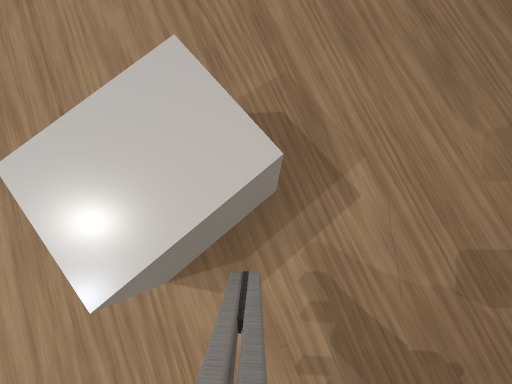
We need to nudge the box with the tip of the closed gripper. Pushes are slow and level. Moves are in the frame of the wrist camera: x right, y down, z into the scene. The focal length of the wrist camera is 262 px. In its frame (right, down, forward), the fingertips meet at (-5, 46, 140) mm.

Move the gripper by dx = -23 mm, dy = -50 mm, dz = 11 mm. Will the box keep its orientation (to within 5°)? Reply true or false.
false

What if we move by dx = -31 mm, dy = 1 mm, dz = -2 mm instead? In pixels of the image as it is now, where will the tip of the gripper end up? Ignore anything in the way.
(187, 281)
